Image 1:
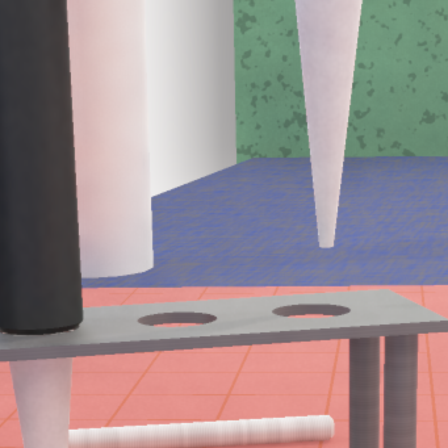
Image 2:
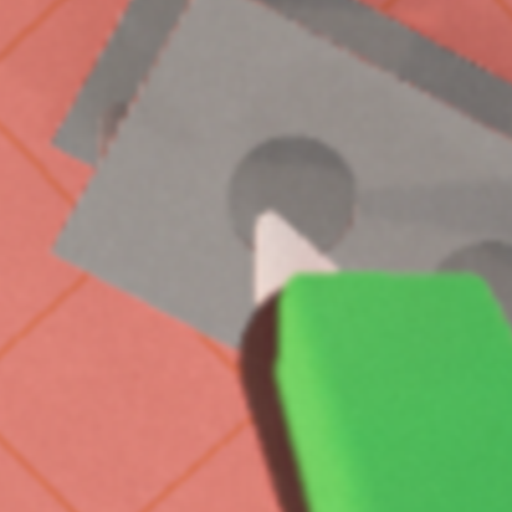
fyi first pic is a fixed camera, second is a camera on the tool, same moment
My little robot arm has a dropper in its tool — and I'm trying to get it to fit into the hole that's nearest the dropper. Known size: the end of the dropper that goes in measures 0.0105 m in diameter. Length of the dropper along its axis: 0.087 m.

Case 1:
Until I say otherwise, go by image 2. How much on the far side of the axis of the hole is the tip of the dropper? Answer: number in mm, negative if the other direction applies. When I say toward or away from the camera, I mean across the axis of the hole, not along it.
-1
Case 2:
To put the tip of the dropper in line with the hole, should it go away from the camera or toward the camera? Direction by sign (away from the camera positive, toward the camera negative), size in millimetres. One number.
1
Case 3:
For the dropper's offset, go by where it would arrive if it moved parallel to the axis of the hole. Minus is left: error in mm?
-3 mm
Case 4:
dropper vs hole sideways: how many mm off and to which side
3 mm, left
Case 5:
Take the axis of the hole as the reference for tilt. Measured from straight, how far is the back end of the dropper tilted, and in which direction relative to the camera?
2°, toward the camera
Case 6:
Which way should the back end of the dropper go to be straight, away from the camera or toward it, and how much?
Away from the camera, 2 degrees.
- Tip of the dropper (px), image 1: [326, 246]
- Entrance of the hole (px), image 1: [311, 310]
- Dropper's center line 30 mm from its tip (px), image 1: [328, 37]
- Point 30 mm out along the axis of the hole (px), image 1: [310, 105]
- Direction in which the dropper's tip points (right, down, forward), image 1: [0.02, 0.94, 0.35]
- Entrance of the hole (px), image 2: [292, 199]
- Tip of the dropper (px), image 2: [269, 224]
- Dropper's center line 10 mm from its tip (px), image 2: [281, 253]
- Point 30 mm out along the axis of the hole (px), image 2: [327, 300]
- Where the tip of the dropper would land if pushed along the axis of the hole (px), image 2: [260, 195]
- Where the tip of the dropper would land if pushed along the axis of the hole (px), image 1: [326, 308]
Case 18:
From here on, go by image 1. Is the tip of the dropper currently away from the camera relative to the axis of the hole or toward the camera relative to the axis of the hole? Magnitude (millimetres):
Away, 2 mm
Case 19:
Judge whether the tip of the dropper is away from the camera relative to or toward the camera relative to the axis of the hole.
Away
